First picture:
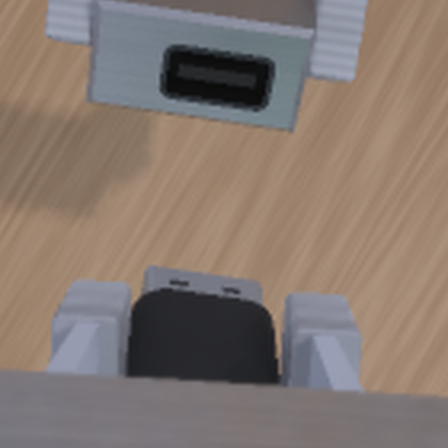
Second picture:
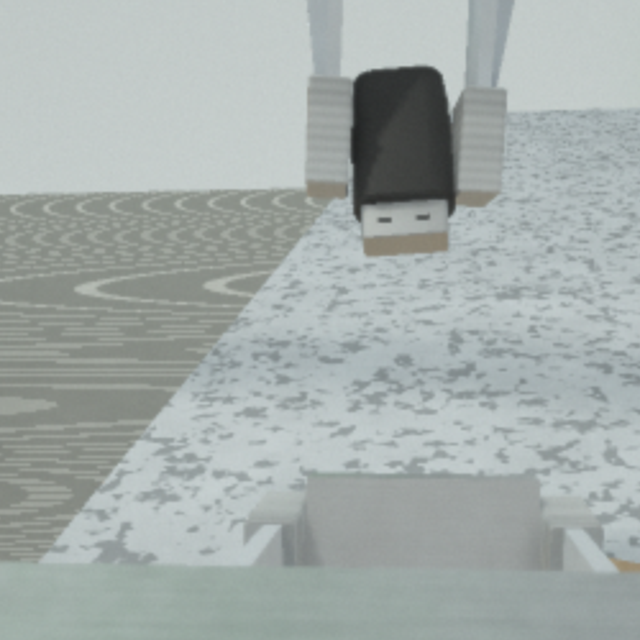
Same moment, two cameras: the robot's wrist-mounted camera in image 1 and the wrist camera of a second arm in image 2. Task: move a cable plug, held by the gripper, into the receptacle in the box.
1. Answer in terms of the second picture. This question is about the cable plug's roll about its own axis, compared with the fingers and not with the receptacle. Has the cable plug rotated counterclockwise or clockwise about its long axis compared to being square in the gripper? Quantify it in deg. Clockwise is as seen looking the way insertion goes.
clockwise, 8.7°
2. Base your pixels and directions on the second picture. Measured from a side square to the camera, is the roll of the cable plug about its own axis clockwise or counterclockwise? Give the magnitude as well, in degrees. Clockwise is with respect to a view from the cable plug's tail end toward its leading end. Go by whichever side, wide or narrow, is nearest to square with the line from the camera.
clockwise, 2.0°
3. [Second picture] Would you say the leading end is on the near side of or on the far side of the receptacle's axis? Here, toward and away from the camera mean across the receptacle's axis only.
far side
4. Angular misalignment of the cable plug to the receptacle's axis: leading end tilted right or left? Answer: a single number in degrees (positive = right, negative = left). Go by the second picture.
3.5
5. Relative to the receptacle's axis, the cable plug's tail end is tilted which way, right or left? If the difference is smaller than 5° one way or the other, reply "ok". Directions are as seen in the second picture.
ok
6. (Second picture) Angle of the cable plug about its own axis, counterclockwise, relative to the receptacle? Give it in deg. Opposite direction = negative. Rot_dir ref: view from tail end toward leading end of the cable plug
-2.6
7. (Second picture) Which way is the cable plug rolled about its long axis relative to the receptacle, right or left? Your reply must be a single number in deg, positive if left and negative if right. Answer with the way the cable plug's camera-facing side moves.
2.6
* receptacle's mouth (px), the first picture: (216, 78)
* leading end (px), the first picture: (199, 293)
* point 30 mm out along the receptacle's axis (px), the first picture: (210, 168)
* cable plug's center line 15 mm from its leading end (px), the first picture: (201, 362)
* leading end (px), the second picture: (406, 245)
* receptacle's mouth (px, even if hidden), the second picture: (402, 488)
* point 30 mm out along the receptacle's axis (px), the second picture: (405, 325)
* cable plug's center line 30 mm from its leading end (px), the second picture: (399, 110)
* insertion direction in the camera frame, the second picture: [-0.02, 0.97, -0.25]
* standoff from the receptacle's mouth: 51 mm
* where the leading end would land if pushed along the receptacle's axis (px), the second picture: (401, 500)
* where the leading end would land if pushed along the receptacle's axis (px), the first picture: (211, 122)
